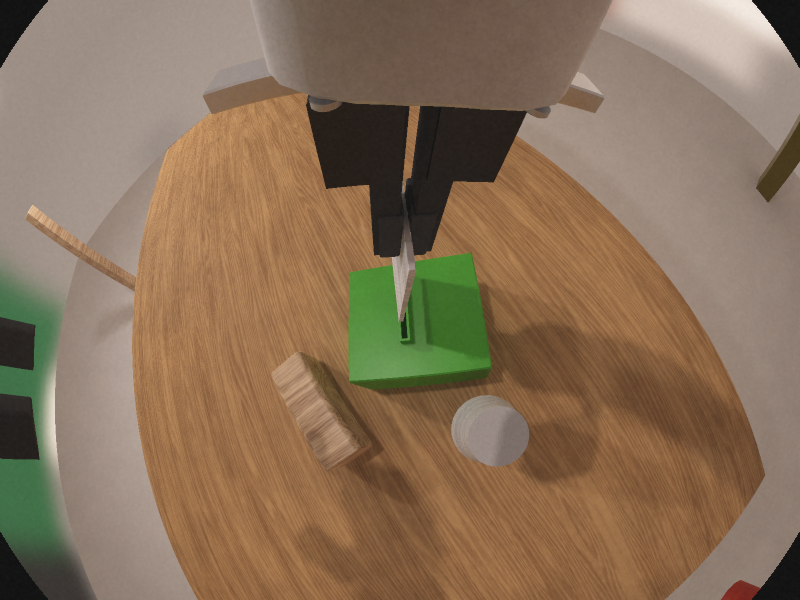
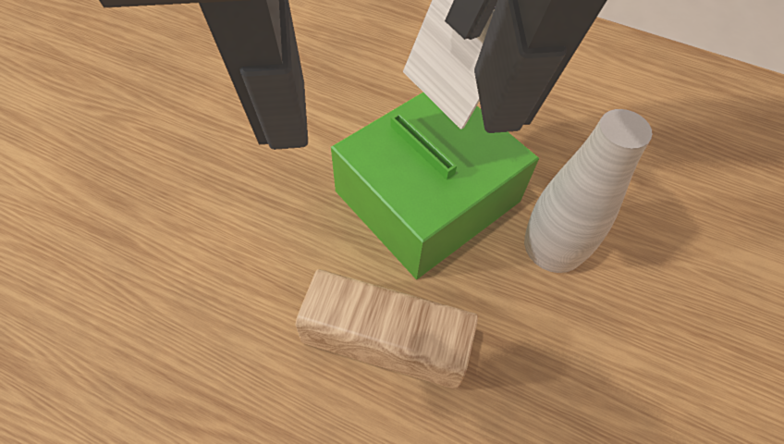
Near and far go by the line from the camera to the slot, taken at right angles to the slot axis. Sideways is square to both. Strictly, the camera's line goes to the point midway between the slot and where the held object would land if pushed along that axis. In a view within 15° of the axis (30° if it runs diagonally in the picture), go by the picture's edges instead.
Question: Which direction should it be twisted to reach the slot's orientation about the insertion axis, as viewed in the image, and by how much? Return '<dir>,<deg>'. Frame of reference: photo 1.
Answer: clockwise,2
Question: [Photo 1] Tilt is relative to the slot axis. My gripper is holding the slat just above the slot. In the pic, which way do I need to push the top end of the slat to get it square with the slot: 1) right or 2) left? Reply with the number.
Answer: 2
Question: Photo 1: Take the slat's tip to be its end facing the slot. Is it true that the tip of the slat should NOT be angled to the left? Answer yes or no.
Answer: yes
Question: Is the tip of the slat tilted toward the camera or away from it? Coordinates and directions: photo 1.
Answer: away
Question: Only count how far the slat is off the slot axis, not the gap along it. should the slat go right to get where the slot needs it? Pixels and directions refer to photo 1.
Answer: no
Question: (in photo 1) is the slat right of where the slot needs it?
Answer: yes
